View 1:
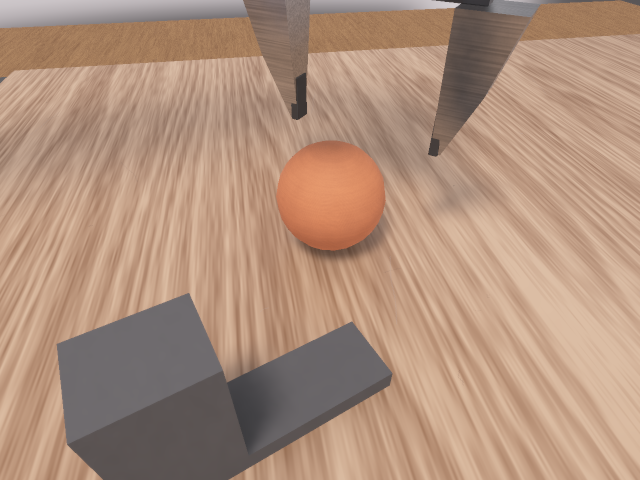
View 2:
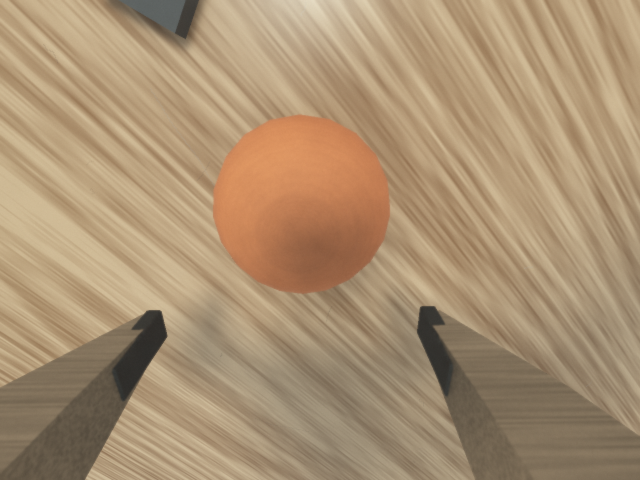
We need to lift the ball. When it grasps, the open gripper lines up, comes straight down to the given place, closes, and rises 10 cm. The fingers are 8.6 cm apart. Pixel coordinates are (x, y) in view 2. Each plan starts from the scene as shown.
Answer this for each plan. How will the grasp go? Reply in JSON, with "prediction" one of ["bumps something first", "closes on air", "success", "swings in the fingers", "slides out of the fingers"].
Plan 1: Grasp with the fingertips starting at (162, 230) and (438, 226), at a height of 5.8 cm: {"prediction": "slides out of the fingers"}
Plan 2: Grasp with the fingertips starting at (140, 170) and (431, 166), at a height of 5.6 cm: {"prediction": "slides out of the fingers"}
